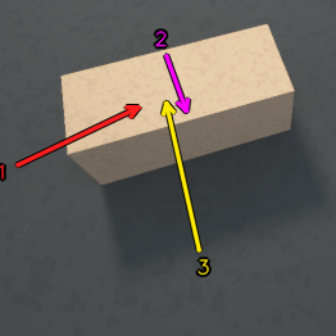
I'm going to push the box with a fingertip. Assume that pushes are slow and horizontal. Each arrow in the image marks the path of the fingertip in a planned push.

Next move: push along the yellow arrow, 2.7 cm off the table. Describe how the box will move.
It slides, and turns clockwise by about 25° (seen from above).
